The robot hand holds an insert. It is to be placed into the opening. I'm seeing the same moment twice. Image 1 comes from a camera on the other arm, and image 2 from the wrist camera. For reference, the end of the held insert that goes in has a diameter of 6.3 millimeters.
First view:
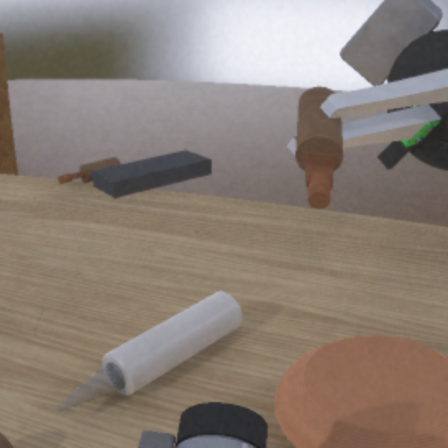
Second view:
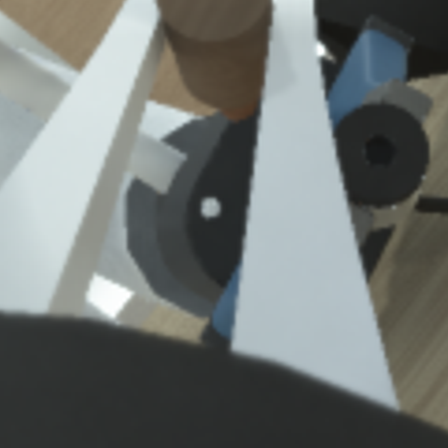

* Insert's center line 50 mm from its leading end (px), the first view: (319, 105)
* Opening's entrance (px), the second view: (379, 150)
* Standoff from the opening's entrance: 61.0 mm
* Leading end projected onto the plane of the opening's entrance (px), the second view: (255, 187)
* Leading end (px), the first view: (319, 200)
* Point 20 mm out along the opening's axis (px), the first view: (232, 355)
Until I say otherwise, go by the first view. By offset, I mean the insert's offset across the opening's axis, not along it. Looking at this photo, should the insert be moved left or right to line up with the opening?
It should be moved left.
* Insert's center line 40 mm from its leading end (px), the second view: (218, 15)
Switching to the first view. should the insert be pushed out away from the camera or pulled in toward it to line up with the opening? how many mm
pushed out away from the camera, 17.5 mm
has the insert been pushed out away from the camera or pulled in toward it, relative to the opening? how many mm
pulled in toward the camera, 17.5 mm
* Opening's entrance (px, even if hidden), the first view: (223, 425)
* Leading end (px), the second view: (237, 101)
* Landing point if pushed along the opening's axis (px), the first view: (315, 392)
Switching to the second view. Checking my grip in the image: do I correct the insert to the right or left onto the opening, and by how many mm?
Right, 25.0 mm
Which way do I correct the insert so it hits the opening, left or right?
right
